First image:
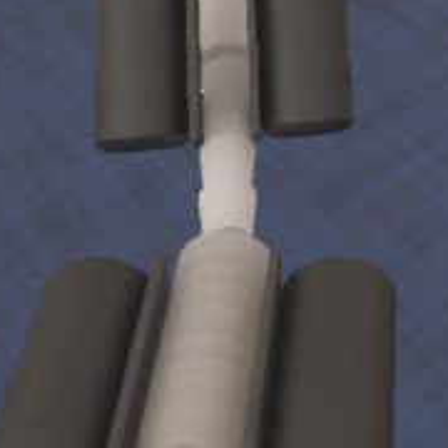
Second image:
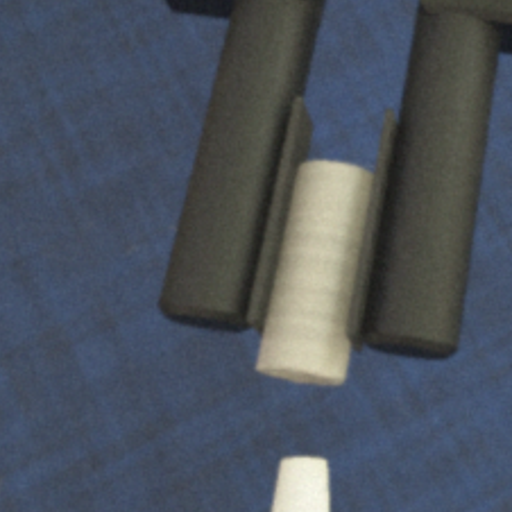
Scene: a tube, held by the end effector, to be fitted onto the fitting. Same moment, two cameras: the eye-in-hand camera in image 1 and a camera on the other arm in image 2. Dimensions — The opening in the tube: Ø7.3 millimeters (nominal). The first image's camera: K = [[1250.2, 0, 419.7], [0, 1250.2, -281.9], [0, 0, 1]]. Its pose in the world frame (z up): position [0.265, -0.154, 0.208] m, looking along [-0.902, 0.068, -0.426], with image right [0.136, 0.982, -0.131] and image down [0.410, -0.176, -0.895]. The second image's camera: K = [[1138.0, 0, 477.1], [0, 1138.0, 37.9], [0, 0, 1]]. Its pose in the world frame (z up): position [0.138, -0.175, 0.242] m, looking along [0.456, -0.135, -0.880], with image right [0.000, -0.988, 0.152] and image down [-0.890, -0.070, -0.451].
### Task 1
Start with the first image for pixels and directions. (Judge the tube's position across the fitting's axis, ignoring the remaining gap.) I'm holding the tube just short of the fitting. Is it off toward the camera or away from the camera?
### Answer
It's off toward the camera.
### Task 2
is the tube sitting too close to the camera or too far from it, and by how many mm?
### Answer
too close to the camera, 6.3 mm
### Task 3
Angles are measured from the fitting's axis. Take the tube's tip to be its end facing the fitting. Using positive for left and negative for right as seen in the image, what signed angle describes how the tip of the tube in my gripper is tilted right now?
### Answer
-8°
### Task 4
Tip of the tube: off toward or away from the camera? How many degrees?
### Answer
Away, 3°
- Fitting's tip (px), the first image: [227, 243]
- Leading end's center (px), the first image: [227, 266]
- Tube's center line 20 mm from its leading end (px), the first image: [198, 431]
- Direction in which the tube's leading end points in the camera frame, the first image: [0.00, -0.37, 0.93]
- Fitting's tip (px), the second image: [304, 461]
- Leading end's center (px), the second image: [300, 377]
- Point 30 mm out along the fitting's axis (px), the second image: [319, 225]
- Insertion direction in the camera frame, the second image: [0.00, 0.88, -0.48]
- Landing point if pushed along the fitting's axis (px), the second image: [294, 453]
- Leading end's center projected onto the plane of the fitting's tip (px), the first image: [227, 204]
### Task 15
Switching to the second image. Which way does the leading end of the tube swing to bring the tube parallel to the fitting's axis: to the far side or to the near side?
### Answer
Near side
